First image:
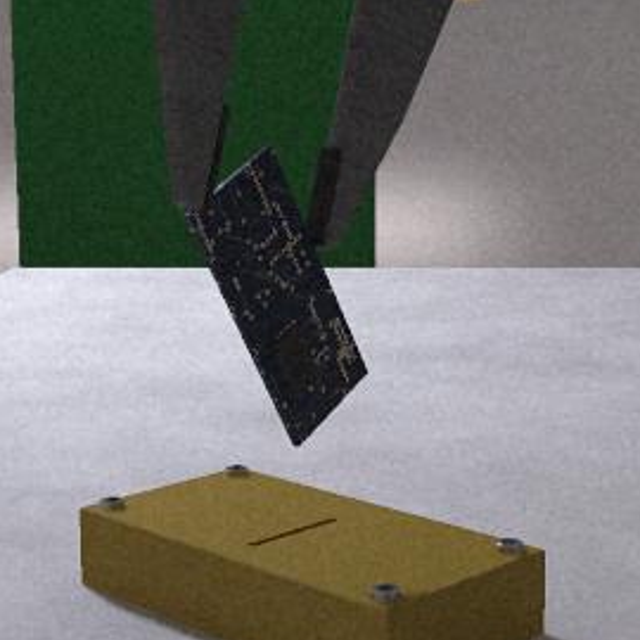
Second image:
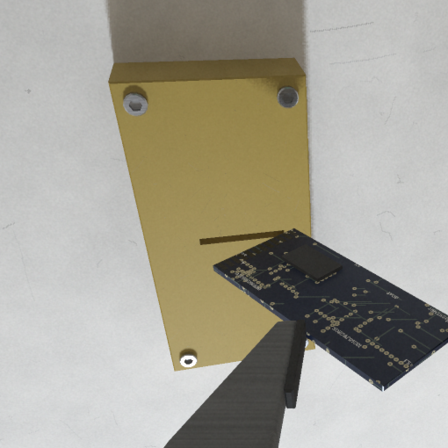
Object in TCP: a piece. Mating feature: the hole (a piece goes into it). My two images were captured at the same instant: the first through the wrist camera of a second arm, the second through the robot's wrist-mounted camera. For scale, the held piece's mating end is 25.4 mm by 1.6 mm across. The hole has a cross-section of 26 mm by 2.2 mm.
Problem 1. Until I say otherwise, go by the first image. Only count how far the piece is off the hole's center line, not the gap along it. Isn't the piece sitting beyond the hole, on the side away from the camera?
No
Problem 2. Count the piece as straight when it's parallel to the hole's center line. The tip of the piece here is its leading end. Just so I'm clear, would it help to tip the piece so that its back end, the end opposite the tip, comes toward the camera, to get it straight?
No
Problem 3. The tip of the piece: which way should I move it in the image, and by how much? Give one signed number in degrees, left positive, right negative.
20.3°
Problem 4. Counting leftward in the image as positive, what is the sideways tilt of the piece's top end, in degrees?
20.3°
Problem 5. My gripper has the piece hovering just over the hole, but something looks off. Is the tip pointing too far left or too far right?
Too far right.
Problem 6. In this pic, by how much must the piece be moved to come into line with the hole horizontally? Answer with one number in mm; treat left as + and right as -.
+8.5 mm
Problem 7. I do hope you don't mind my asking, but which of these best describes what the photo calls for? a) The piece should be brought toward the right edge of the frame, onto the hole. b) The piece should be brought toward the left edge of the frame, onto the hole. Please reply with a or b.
b
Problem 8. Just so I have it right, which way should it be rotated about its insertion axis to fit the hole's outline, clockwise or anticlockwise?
Clockwise
